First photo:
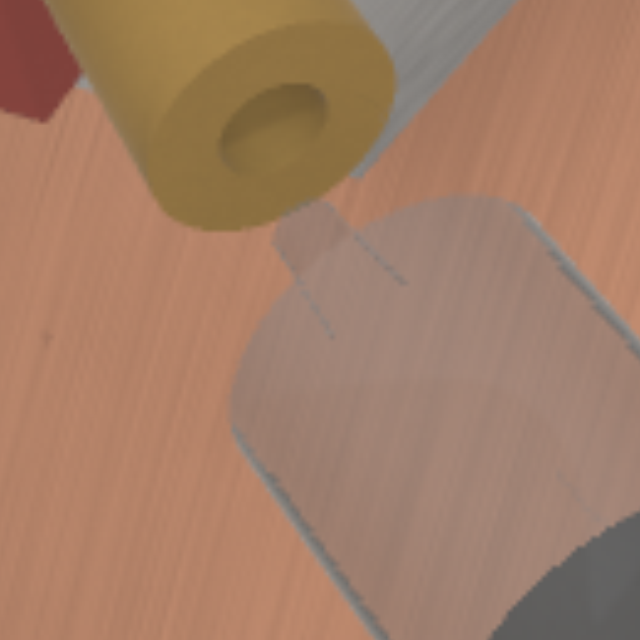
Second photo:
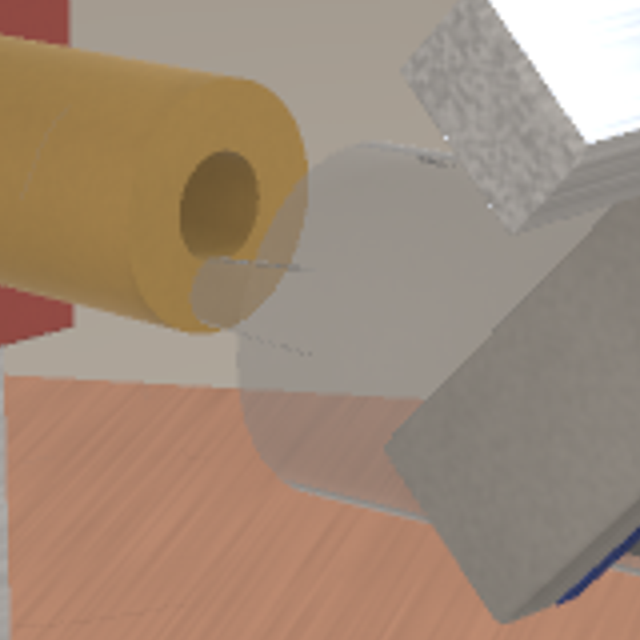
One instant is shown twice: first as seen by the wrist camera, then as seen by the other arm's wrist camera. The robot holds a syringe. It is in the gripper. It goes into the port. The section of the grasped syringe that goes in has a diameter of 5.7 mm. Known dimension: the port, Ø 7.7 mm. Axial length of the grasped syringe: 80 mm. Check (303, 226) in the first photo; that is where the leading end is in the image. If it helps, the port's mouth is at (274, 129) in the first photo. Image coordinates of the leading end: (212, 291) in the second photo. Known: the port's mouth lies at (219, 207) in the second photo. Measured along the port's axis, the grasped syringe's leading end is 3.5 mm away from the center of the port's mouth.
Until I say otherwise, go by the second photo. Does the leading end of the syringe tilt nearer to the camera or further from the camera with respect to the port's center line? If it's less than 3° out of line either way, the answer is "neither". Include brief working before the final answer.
If it were straight, the syringe would be seen about 47° from end-on
It's seen about 51° from end-on
Its tail end leans 51 - 47 = 4° further from the camera, so its leading end points nearer to the camera
Answer: Nearer

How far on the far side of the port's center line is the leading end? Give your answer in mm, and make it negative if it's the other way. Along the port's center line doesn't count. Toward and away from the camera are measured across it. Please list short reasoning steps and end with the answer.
The second photo: leading end at (212, 291), port at (219, 207)
The first photo: leading end at (303, 226), port at (274, 129)
Let g be the gap along the axis, d the offset away from the second photo's camera, and s the offset downward in the second photo
s ≈ 5.6 mm
In the second photo it looks 0.8 mm out along the axis: 0.73 g + 0.68 d - 0.01 s = 0.8
In the first photo it looks -1.8 mm across the axis (right is positive): 0.99 d + 0.11 s = -1.8
Solving: g = 3.4 mm, d = -2.4 mm
Answer: -2.4
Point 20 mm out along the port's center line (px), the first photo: (416, 349)
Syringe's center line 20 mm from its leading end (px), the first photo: (463, 431)
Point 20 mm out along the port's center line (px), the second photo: (441, 255)
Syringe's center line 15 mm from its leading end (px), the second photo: (390, 328)
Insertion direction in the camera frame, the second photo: [-0.64, -0.27, 0.72]
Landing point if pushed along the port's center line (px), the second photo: (176, 282)
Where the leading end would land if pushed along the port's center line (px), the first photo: (281, 191)
